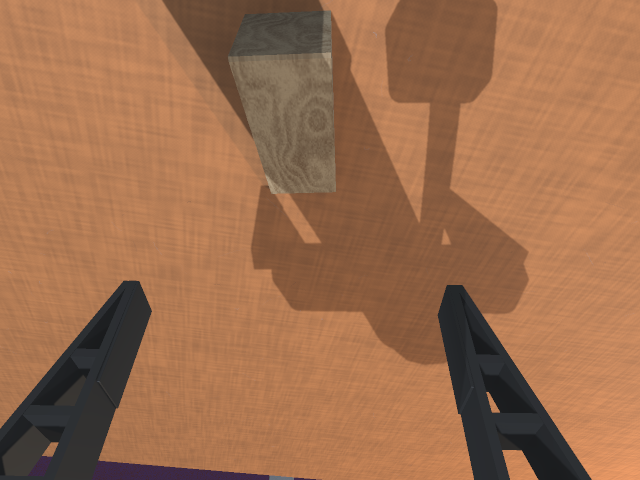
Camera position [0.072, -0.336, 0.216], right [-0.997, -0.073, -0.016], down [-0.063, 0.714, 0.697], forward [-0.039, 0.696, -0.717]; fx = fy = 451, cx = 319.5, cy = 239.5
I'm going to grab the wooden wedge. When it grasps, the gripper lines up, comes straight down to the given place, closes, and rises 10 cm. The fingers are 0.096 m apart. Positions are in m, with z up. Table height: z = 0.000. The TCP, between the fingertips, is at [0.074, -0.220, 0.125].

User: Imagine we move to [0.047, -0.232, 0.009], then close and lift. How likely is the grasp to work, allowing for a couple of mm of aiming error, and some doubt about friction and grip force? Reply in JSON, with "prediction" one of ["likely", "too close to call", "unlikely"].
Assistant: {"prediction": "unlikely"}

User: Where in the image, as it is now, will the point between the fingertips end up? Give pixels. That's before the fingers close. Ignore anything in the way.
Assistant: [361, 100]

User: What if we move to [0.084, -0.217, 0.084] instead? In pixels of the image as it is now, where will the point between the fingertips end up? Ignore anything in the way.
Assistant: [272, 220]

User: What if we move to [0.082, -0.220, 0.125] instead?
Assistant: [268, 296]
